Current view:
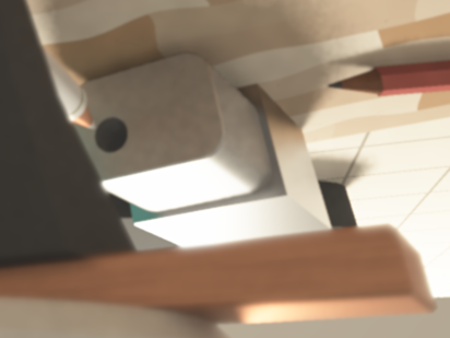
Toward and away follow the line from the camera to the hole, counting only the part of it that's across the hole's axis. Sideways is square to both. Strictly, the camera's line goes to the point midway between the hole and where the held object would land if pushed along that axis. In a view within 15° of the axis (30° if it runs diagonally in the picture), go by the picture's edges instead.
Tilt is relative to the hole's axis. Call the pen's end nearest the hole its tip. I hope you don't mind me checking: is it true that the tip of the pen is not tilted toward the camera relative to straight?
Yes
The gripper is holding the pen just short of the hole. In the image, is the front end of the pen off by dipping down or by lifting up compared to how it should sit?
down
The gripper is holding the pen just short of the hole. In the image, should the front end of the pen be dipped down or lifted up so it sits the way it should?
up
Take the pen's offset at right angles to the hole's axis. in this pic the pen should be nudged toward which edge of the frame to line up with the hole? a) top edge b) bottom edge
a
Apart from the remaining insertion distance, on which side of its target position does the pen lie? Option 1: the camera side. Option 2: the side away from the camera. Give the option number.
1
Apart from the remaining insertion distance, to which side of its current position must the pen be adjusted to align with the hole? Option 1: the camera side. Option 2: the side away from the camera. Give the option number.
2
